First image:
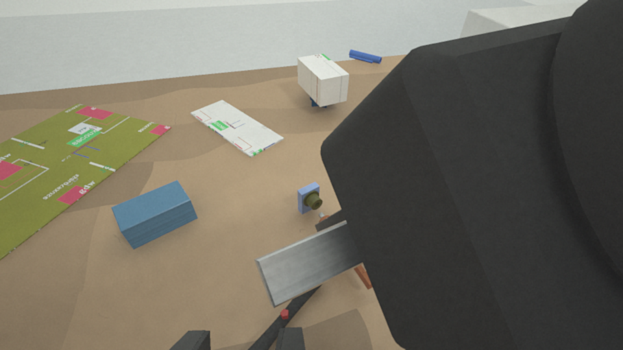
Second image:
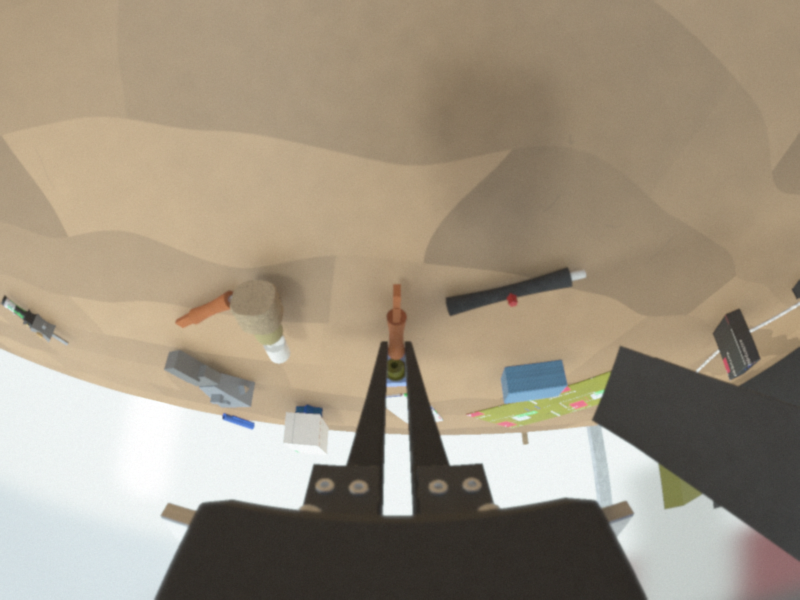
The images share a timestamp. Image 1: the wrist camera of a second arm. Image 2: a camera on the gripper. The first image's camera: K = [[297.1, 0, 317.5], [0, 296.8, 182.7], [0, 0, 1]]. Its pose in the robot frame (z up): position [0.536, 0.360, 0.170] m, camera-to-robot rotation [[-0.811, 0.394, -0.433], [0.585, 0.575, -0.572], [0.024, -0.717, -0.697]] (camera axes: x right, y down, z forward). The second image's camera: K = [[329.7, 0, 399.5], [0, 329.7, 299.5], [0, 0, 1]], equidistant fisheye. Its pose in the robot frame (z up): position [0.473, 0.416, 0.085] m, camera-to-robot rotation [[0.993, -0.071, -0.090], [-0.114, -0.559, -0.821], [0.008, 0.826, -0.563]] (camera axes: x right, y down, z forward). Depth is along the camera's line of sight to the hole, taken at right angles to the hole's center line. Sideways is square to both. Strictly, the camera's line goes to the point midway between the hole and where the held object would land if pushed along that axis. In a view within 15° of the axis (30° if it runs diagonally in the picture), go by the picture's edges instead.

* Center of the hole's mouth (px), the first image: (317, 204)
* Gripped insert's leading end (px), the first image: (320, 214)
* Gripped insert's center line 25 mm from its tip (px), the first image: (339, 241)
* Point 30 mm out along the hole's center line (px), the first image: (344, 233)
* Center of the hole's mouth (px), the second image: (394, 365)
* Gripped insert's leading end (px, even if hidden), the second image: (396, 356)
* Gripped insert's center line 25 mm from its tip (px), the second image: (396, 334)
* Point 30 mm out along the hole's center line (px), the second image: (386, 340)
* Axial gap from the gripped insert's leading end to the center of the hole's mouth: 6.8 mm
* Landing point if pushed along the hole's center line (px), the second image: (397, 361)
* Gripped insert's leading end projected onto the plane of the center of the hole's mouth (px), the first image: (314, 207)
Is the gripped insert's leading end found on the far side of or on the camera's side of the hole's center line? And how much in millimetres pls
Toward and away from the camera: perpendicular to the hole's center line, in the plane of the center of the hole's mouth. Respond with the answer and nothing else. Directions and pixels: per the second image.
1.6 mm to the far side
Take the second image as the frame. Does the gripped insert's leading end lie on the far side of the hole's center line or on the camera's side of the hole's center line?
Far side
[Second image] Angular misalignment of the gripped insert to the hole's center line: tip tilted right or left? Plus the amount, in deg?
7° left
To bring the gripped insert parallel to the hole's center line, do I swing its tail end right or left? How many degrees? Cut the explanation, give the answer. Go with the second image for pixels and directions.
7° left
